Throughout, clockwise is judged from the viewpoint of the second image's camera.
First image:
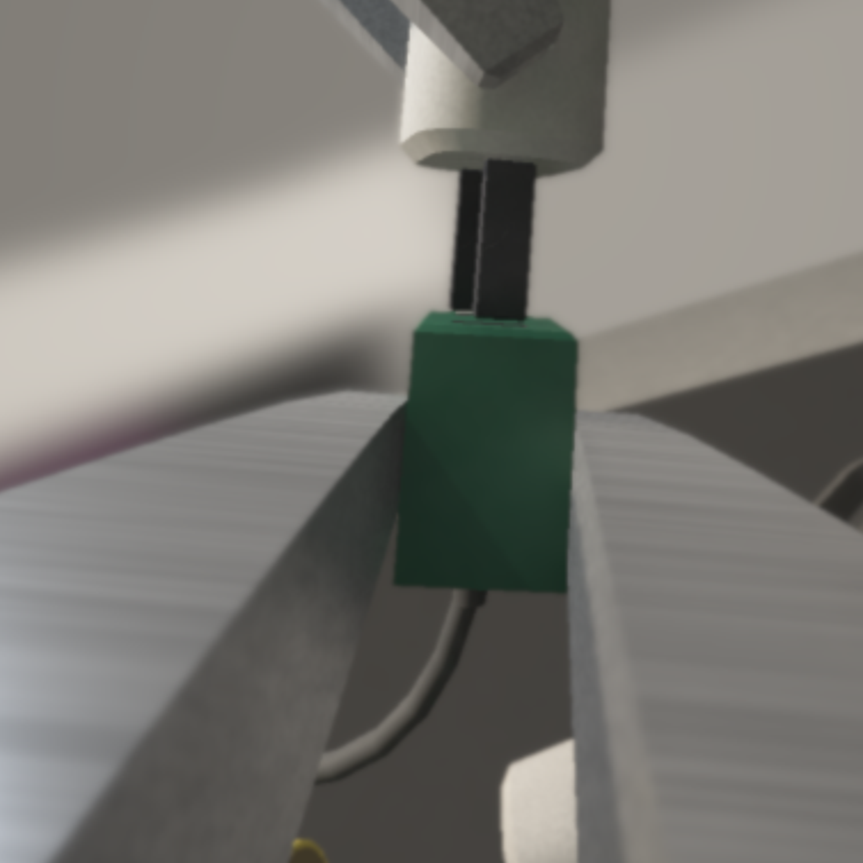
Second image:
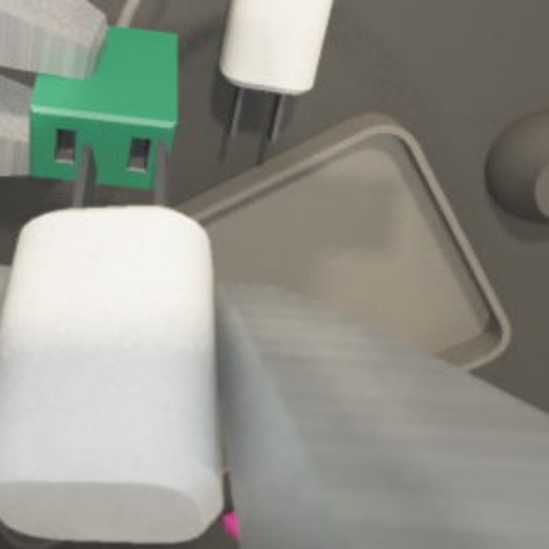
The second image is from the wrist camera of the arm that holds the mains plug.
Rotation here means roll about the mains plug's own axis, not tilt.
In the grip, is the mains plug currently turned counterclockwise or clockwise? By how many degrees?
10° counterclockwise
